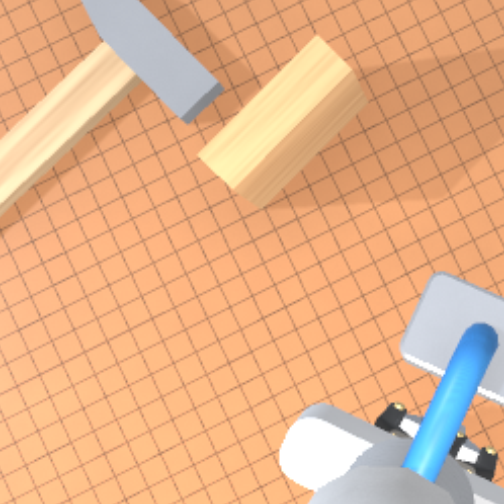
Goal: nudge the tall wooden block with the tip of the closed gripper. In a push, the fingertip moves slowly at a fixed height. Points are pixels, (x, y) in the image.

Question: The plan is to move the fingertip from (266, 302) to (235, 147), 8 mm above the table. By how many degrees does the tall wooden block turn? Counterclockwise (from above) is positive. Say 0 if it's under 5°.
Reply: -39
